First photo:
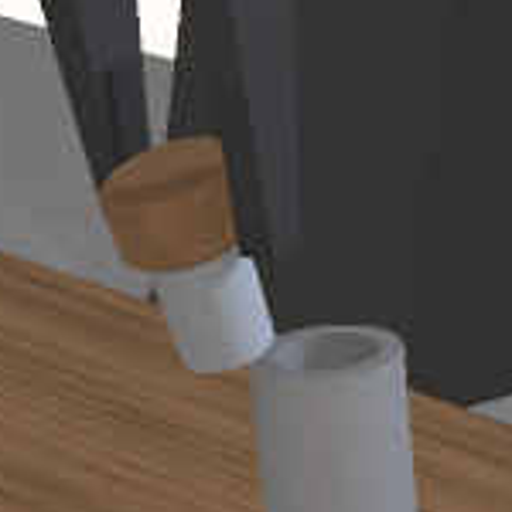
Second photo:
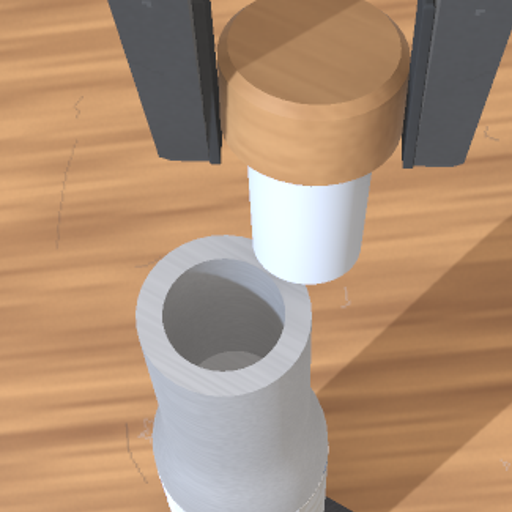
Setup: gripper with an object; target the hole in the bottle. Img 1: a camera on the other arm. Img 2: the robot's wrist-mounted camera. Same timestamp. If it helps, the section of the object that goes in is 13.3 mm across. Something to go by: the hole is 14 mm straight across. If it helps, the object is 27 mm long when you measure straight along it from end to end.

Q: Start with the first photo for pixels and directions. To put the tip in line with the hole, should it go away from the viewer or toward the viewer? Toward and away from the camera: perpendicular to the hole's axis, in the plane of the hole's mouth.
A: Toward
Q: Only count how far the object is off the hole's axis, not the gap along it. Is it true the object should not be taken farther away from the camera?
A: Yes
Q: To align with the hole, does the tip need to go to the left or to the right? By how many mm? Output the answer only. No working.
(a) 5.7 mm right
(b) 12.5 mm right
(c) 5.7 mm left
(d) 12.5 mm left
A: b
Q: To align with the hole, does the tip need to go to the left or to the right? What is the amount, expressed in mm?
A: Right, 12.5 mm
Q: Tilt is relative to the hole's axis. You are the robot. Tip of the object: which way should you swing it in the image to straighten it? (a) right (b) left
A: b
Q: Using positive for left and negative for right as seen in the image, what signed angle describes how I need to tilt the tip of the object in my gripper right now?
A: 11.1°
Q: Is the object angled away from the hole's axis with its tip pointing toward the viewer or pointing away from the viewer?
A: Away
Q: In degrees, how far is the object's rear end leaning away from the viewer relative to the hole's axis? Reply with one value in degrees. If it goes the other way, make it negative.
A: -9.4
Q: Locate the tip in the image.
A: (228, 346)
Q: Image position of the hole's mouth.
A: (325, 351)
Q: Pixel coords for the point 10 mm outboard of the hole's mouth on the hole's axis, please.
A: (318, 279)
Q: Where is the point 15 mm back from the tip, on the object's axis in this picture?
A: (194, 249)
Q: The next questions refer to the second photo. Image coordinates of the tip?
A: (307, 242)
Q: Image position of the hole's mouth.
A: (223, 314)
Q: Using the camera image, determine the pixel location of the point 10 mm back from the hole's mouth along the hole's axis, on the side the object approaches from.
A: (218, 272)
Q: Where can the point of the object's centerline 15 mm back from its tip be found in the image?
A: (310, 140)
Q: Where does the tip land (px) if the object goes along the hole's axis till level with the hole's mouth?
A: (306, 250)
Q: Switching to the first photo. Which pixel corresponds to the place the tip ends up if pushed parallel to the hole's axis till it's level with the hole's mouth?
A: (229, 359)
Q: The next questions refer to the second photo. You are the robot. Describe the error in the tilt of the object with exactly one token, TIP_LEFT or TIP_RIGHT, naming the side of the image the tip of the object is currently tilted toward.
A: TIP_LEFT
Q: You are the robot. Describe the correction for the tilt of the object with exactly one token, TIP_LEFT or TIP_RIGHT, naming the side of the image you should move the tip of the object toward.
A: TIP_RIGHT
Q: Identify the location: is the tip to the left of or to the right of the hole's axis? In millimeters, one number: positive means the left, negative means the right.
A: -9.9
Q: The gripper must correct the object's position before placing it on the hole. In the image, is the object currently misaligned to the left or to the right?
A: To the right
